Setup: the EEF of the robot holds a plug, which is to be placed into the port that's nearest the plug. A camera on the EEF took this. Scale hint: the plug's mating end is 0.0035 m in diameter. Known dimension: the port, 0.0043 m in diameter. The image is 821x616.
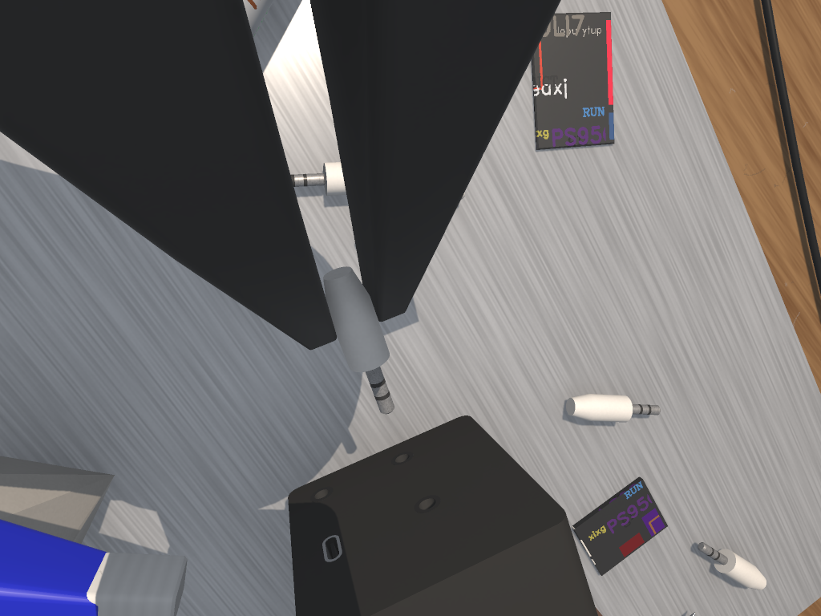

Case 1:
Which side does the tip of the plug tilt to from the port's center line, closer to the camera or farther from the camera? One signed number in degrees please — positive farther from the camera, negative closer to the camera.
12

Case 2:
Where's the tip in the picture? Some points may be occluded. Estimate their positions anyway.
(388, 410)

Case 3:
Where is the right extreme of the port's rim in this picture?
(435, 500)

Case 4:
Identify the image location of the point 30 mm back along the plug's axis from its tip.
(345, 295)

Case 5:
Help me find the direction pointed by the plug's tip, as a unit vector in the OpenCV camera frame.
[0.28, 0.87, 0.42]

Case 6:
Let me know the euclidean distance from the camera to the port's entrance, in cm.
14.6 cm

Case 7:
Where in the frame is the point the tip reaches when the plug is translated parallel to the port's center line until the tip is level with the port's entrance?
(423, 504)
